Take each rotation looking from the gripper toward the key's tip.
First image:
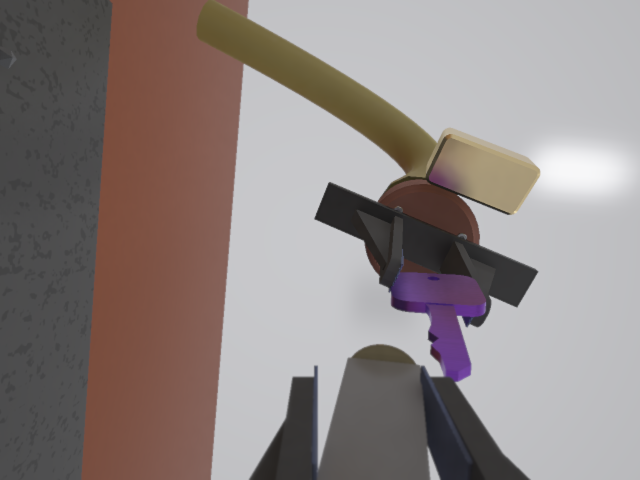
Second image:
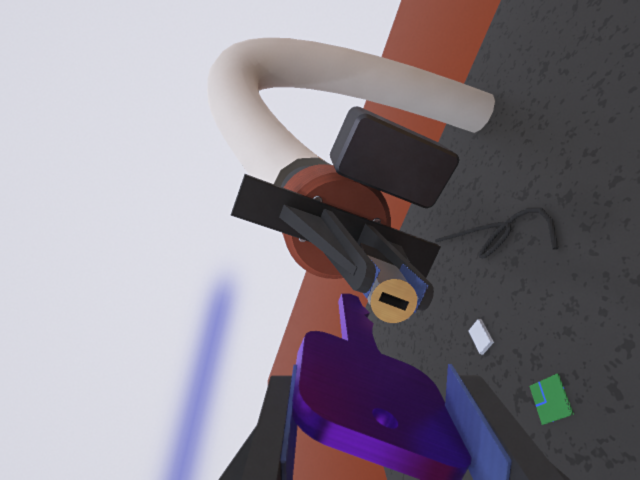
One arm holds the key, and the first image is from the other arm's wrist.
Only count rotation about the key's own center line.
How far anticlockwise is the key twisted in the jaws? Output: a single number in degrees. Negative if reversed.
-22
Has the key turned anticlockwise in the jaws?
No
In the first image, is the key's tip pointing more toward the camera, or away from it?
Toward
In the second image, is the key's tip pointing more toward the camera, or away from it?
Away
